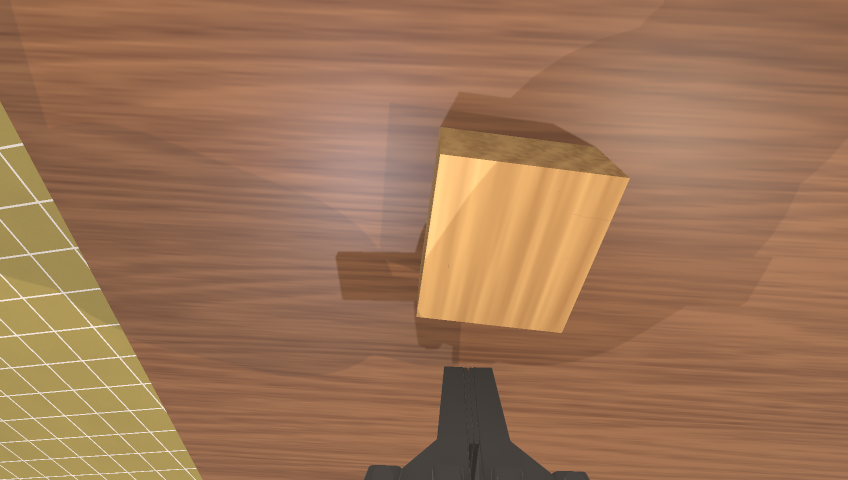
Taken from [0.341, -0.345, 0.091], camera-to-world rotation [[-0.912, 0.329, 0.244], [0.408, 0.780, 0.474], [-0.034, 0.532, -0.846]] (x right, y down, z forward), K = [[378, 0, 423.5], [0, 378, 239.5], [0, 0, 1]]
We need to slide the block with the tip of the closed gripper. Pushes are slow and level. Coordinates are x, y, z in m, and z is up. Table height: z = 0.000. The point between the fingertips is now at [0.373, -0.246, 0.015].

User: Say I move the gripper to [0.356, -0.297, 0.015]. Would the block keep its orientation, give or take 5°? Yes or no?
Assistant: No

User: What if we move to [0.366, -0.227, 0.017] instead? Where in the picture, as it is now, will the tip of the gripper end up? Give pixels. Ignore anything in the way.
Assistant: [508, 424]
